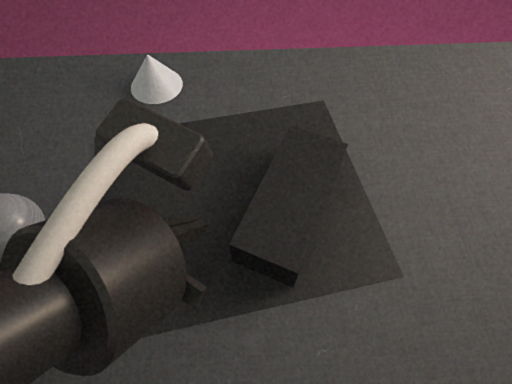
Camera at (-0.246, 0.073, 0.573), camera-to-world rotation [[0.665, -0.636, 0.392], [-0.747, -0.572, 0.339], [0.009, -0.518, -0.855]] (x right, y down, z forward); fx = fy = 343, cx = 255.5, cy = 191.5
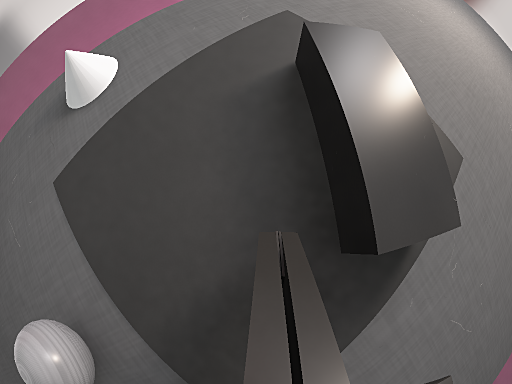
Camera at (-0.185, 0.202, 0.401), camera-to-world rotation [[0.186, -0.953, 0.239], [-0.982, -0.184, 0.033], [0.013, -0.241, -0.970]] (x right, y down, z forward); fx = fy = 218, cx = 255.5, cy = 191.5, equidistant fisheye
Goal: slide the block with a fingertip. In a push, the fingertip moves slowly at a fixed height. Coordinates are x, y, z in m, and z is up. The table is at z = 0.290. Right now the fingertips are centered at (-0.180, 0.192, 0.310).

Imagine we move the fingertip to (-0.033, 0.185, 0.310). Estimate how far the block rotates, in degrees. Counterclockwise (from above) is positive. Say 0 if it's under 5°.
-14

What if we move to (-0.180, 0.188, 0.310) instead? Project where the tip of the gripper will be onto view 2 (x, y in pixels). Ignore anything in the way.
(286, 238)

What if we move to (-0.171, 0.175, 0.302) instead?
(314, 224)
